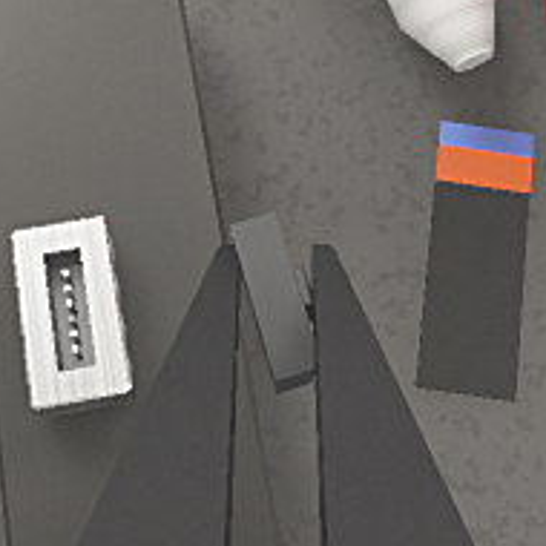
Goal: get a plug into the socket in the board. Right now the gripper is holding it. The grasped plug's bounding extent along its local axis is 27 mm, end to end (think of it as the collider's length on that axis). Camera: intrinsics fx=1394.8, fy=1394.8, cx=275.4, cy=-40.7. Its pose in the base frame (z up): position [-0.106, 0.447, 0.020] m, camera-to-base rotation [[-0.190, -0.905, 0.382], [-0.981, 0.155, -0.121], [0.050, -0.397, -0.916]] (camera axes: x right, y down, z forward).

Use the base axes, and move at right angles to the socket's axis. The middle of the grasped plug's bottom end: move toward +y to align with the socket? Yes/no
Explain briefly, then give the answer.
Move to the right ≈ -26.4 mm, along [-0.19, -0.98, 0.00]
Move toward the bottom of the picture ≈ -4.3 mm, along [-0.98, 0.19, 0.00]
y: -26.4 × -0.98 + -4.3 × 0.19 = 25.1 mm
Final answer: yes

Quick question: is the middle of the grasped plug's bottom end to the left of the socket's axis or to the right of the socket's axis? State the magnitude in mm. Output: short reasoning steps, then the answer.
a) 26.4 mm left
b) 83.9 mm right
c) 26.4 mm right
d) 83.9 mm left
Tip at (275, 327), socket at (69, 308)
Gap along the axis ≈ 13.9 mm
Pushed straight in, it lands at (270, 344)
Its miss has a component of 201.9 px to the right
Scale that way ≈ 7.66 px/mm
Offset = 201.9 / 7.66 = 26.4 mm
Final answer: c

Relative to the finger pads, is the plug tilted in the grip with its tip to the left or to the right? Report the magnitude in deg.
0°

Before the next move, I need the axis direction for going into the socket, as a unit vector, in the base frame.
[0.00, 0.00, -1.00]

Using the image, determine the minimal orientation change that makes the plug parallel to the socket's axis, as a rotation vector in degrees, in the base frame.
[3, 1, 0]

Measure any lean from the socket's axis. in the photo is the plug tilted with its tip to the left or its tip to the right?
right

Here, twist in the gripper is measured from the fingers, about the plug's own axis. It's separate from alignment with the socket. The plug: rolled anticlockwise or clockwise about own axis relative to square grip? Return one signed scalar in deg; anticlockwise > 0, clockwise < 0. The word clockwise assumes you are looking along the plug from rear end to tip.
+17

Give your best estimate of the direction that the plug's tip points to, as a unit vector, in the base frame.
[0.02, -0.05, -1.00]

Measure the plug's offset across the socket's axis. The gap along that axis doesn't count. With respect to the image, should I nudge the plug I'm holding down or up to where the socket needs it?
up

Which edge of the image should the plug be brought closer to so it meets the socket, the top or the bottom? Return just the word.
top

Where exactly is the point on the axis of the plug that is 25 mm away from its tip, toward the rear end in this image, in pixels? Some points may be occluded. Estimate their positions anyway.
(275, 297)

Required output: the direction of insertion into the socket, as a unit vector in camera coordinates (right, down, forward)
[-0.05, 0.40, 0.92]

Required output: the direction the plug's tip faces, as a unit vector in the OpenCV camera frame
[0.00, 0.37, 0.93]
